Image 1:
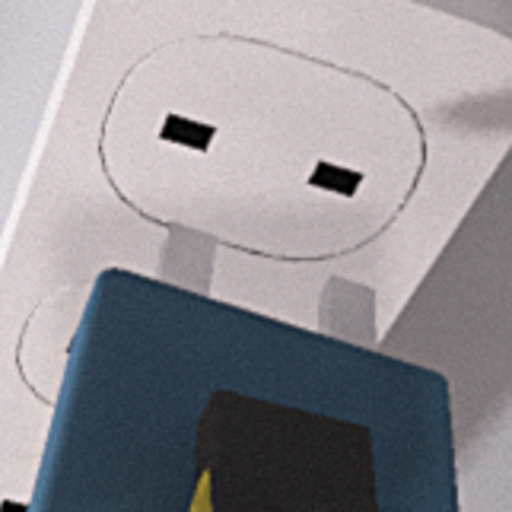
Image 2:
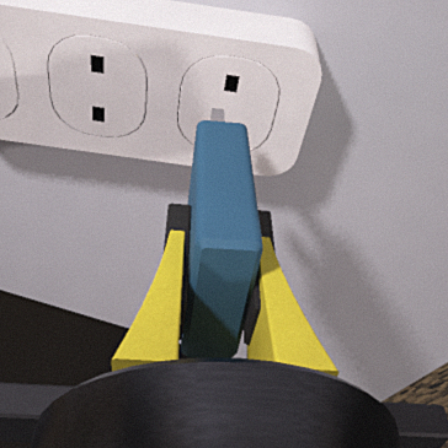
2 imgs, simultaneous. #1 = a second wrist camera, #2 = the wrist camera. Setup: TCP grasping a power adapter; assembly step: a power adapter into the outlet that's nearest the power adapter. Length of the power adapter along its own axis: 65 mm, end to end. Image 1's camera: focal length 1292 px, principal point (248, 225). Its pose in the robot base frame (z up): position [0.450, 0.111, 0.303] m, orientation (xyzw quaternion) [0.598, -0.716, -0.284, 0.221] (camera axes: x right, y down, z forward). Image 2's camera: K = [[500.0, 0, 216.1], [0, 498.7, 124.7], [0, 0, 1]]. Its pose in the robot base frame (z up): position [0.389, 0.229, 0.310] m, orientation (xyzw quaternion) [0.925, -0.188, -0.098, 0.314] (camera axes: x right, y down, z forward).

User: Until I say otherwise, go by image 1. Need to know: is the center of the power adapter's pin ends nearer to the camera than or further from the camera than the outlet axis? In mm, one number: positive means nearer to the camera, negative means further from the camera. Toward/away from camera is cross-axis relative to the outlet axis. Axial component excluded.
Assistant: -4.3

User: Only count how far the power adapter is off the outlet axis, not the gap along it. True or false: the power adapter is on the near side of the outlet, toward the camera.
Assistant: False

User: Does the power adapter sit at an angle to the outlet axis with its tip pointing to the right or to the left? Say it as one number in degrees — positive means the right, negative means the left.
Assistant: 2

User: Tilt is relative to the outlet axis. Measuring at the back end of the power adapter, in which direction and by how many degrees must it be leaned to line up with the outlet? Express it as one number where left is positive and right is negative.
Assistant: -2°

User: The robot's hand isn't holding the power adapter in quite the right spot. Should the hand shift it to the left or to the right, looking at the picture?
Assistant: It should shift it to the left.

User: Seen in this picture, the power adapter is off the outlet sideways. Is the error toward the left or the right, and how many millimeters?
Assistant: Toward the right, 1.2 mm

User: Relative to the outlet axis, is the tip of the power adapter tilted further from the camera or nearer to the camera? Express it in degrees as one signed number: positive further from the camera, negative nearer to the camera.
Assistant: 6
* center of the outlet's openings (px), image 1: (262, 156)
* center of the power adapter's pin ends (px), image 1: (269, 263)
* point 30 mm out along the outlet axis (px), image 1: (258, 313)
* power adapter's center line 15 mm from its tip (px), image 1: (262, 339)
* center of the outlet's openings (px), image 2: (227, 108)
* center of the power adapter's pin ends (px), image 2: (213, 142)
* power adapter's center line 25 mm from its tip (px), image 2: (214, 192)
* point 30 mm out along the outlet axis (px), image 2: (222, 164)
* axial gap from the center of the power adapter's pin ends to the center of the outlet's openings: 16.9 mm
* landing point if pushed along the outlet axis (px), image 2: (216, 112)
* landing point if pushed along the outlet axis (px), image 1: (270, 180)

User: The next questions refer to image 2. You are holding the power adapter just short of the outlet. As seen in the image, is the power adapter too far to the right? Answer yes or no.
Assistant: No

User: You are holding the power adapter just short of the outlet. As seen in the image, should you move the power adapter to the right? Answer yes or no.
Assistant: Yes

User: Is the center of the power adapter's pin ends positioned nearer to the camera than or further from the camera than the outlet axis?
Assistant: further

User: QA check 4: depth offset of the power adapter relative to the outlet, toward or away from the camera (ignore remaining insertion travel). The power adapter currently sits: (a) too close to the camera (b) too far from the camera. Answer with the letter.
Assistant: b

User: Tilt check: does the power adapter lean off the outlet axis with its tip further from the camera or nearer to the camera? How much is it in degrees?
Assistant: 4 degrees further

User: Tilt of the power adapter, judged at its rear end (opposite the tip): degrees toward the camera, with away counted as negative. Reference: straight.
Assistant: 4°
